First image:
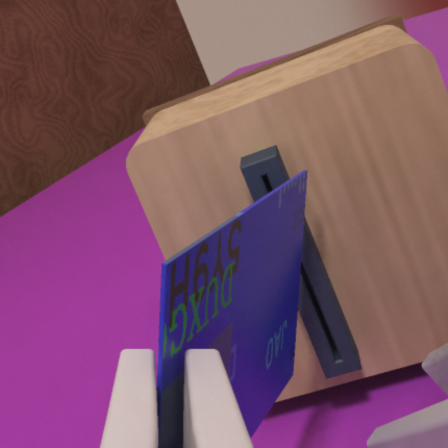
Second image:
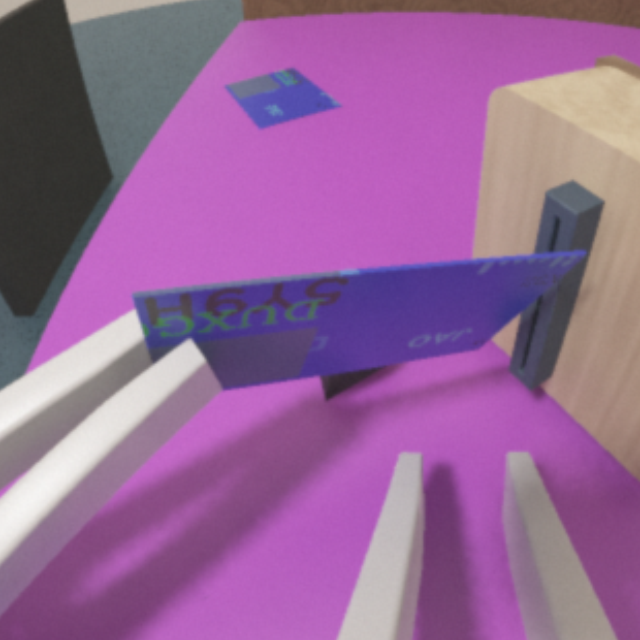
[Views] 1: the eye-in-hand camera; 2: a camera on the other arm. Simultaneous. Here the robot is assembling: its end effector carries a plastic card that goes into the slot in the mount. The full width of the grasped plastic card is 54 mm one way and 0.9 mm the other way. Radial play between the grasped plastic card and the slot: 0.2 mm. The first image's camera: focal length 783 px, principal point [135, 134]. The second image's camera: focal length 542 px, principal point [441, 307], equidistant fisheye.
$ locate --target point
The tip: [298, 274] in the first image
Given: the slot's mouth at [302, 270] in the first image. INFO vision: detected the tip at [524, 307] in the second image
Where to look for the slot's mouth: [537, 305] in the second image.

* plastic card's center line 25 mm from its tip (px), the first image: [270, 305]
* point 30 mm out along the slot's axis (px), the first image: [306, 325]
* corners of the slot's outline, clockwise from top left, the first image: [262, 180], [267, 178], [339, 357], [334, 358]
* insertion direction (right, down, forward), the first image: [0.17, -0.24, 0.96]
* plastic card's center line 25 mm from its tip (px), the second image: [433, 320]
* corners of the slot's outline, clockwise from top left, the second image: [554, 220], [558, 223], [522, 371], [519, 368]
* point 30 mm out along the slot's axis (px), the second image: [441, 360]
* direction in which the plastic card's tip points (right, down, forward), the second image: [0.89, -0.11, 0.45]
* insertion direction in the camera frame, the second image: [0.80, -0.41, 0.45]
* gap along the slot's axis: 4.0 mm
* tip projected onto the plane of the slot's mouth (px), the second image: [536, 301]
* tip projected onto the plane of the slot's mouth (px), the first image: [298, 267]
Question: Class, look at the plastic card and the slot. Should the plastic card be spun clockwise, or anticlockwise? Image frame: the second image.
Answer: anticlockwise
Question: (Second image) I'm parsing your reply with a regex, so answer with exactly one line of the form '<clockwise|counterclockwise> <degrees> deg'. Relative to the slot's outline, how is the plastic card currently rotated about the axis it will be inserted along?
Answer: clockwise 23.5 deg
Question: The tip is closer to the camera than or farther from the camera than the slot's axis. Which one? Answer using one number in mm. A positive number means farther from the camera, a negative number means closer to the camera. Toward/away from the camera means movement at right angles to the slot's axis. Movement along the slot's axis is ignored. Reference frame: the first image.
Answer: -0.8
